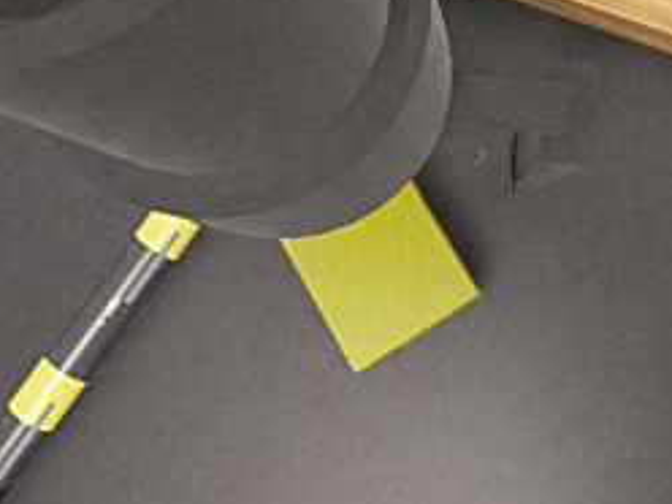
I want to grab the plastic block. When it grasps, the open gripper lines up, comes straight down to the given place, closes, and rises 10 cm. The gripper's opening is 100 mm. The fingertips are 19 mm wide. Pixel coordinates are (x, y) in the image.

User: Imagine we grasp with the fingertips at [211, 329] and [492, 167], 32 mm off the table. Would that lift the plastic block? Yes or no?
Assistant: Yes
